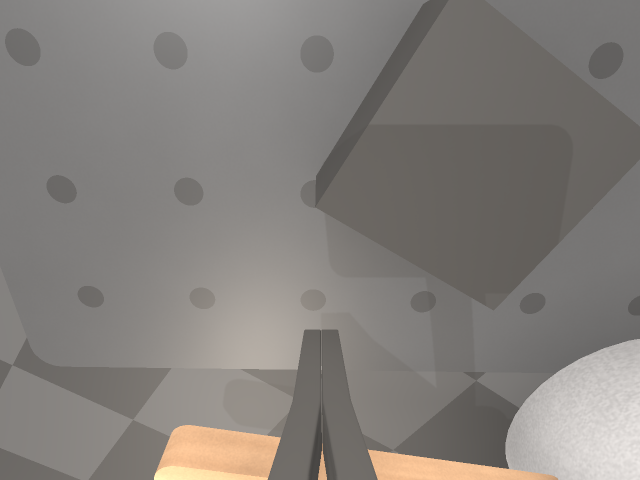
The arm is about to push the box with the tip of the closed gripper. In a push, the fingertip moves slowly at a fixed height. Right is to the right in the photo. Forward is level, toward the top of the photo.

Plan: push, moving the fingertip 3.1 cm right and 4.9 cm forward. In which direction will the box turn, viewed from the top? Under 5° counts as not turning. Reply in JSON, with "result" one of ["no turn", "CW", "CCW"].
{"result": "no turn"}
